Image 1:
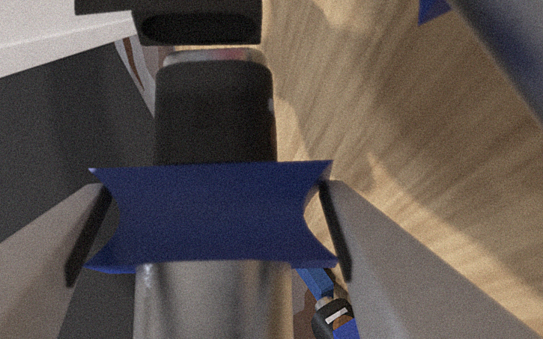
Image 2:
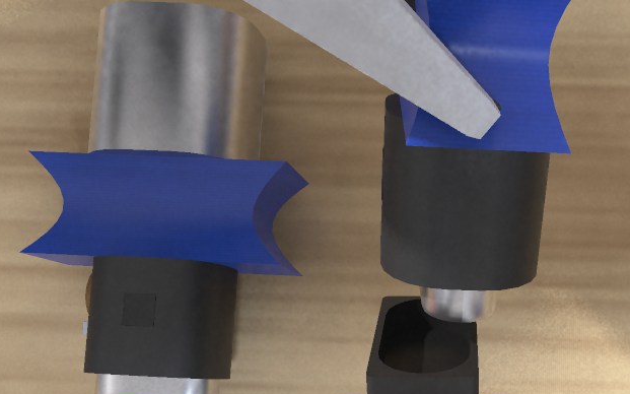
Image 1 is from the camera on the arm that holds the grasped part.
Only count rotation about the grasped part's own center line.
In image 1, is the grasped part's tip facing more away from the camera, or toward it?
away
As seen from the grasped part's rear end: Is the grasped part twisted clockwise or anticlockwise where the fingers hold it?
anticlockwise
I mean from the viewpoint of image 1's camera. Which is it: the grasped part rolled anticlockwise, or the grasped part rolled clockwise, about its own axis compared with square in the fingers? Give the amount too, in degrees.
5° anticlockwise
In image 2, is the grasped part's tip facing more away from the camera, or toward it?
away
